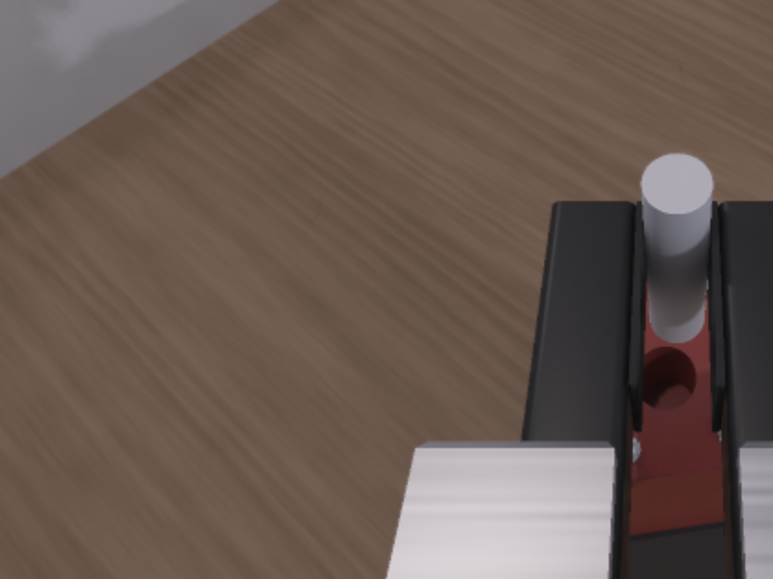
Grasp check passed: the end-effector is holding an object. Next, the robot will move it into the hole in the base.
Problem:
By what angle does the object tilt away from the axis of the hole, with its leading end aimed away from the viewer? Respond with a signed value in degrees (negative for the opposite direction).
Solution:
0

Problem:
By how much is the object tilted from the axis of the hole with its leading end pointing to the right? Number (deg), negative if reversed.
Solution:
0

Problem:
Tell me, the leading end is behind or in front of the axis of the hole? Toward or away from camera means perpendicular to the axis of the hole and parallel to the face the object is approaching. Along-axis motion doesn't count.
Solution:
In front

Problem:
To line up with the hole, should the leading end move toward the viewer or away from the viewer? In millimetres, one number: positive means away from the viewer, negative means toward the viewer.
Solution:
1.7

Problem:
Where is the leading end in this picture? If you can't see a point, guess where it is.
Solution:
(676, 317)

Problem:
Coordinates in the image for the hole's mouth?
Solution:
(665, 377)

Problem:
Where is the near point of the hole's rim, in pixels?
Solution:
(665, 410)

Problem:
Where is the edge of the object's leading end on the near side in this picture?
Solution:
(677, 342)

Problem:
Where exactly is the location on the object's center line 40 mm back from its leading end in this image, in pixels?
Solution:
(677, 200)

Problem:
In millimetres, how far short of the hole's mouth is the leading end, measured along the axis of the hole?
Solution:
33.7 mm

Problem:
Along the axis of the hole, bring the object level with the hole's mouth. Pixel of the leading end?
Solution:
(676, 385)

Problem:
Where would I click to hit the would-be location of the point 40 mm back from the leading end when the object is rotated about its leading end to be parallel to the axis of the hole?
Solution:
(676, 200)
